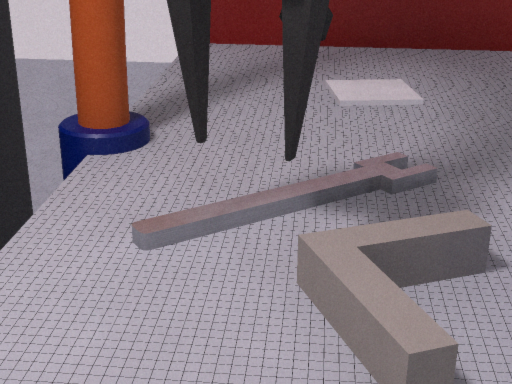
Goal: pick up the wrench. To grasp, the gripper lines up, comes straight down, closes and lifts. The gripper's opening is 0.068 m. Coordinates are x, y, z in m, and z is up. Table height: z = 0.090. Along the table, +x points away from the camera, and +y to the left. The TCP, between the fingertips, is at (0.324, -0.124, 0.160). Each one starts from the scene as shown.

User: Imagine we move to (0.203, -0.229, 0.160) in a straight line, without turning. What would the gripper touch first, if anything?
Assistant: Nothing

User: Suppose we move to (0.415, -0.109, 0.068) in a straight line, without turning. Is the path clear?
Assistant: No.

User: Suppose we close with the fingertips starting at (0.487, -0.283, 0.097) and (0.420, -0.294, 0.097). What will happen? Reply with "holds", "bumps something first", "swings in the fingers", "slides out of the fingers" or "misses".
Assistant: slides out of the fingers
